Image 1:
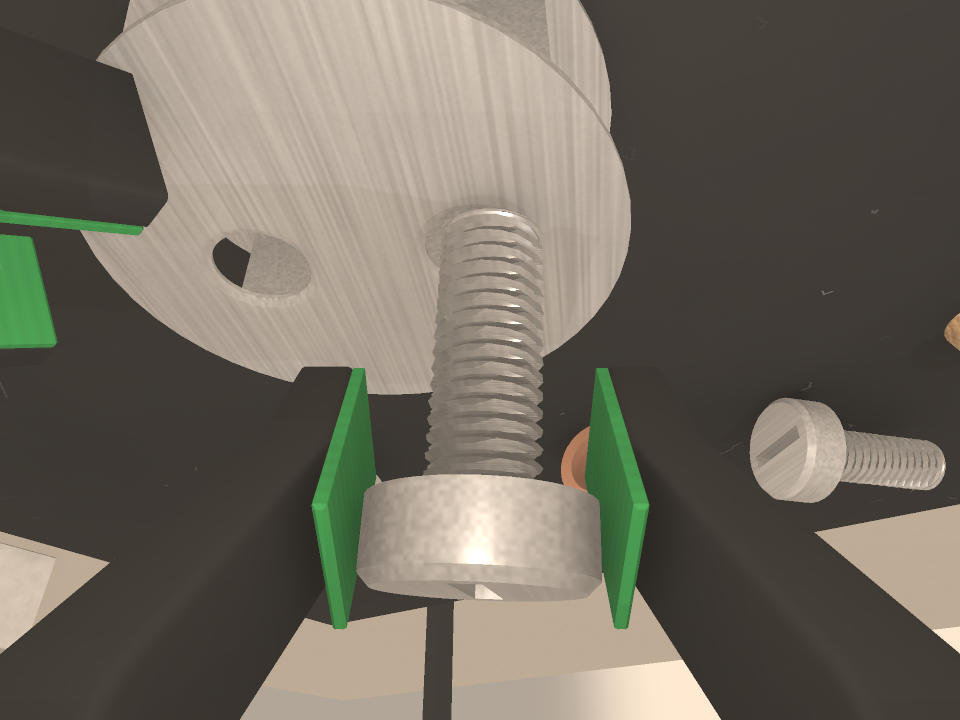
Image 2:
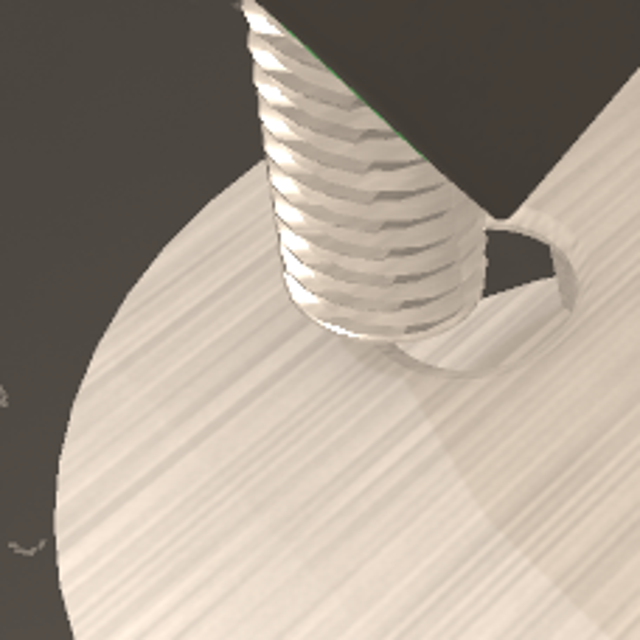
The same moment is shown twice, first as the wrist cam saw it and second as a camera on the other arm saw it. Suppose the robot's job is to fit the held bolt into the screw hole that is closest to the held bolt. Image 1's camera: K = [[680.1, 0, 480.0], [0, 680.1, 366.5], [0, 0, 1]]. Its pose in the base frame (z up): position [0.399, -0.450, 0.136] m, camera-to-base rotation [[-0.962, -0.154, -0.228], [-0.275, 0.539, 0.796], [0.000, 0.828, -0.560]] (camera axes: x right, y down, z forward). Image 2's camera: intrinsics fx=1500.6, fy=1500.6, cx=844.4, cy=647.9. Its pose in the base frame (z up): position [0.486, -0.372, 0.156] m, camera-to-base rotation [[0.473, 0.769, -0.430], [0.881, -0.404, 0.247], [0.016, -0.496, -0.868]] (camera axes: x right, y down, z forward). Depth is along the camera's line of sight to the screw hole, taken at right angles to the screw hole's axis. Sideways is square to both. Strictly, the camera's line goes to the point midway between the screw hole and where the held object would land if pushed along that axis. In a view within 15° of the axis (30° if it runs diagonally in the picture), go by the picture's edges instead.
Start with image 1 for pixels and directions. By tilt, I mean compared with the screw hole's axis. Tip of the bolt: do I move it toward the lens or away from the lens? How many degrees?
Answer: Away from the lens, 11°
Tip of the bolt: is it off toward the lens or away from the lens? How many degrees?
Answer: Toward the lens, 11°
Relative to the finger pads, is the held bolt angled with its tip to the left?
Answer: no
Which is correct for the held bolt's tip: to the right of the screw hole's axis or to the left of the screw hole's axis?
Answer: right
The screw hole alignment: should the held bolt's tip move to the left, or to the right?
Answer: left
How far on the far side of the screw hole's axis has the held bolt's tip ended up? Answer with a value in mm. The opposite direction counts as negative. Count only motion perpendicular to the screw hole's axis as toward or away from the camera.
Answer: -7.7
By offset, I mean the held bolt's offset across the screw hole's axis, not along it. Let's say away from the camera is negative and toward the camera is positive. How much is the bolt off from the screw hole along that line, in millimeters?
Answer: +7.7 mm
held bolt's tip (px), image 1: (492, 236)
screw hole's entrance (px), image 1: (475, 249)
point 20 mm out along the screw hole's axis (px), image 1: (474, 327)
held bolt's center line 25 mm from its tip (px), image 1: (487, 354)
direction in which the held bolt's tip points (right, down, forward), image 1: [0.04, -0.92, 0.39]
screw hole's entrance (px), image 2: (476, 287)
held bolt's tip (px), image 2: (386, 281)
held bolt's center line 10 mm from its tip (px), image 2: (379, 200)
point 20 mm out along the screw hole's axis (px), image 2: (433, 134)
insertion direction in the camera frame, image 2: [-0.02, 0.50, 0.87]
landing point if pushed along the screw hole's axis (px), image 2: (395, 307)
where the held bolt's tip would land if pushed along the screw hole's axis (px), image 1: (492, 221)
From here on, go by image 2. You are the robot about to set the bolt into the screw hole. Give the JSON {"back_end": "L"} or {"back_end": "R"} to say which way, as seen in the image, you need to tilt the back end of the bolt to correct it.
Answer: {"back_end": "L"}
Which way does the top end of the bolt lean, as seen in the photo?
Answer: Right
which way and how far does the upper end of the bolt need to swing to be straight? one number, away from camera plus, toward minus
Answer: -2°
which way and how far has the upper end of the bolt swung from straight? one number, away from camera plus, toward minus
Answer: +2°
